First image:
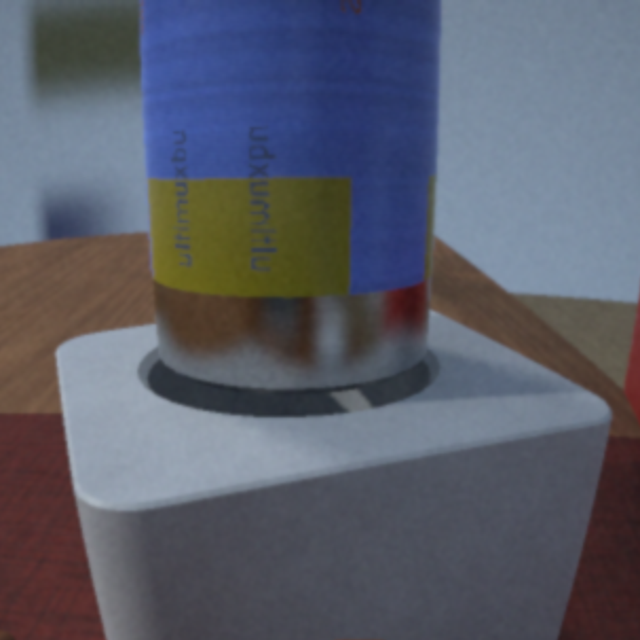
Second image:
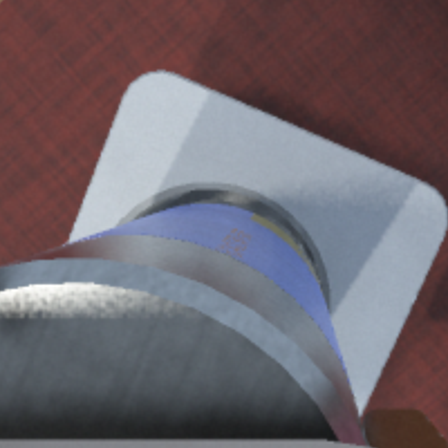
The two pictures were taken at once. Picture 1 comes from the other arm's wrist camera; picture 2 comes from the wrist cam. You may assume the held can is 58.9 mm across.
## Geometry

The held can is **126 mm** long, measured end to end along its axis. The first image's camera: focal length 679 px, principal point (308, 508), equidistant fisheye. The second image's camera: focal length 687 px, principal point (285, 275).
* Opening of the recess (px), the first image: (288, 357)
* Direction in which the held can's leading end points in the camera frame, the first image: [0.00, 0.85, 0.52]
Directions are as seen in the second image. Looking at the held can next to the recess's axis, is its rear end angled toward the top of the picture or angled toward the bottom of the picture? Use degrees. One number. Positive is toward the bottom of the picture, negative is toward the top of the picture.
0
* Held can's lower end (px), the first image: (292, 349)
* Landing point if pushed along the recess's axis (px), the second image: (216, 304)
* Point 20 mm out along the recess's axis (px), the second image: (201, 318)
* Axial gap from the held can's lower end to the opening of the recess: 2 mm
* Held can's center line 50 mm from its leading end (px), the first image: (291, 120)
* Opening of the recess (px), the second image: (210, 303)
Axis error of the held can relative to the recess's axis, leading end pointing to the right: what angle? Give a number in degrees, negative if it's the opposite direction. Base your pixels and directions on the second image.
0
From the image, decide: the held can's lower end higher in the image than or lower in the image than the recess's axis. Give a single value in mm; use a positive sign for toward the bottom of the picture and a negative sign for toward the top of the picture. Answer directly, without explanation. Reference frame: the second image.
0
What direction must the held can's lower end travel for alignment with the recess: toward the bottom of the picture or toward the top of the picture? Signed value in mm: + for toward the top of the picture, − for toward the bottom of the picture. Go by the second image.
0
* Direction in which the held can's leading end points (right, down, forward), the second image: [0.00, -0.15, 0.99]
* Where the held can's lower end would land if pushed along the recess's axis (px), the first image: (292, 359)
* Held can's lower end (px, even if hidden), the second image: (215, 306)
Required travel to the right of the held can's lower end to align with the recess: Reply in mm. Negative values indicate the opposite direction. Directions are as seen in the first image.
-1
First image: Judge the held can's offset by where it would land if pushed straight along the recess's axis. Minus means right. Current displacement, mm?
-1 mm
